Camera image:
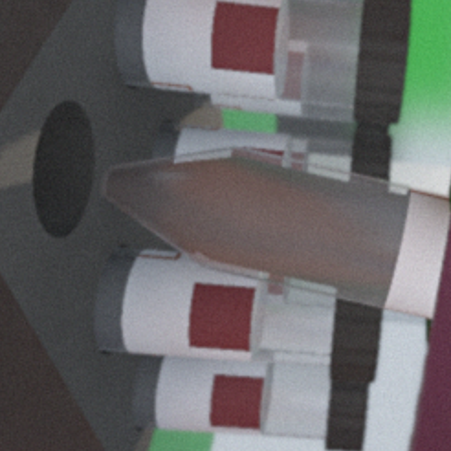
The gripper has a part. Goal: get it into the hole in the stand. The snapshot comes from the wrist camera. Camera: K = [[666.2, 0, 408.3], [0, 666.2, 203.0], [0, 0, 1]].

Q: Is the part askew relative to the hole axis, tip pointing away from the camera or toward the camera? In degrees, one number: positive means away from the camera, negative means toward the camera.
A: 0
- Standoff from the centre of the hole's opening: 7.7 mm
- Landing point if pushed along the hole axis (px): [67, 177]
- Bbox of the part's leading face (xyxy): [100, 166, 114, 197]

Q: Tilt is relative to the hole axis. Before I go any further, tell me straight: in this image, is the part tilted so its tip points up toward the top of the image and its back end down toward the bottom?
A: Yes

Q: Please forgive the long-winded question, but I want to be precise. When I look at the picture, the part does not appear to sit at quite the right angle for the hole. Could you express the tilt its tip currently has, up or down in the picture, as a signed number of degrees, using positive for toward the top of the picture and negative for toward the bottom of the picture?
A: +8°
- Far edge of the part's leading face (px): [113, 182]
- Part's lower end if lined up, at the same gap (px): [107, 173]
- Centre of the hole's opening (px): [66, 169]
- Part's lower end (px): [107, 181]
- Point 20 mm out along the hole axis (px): [171, 179]
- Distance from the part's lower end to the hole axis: 1.7 mm
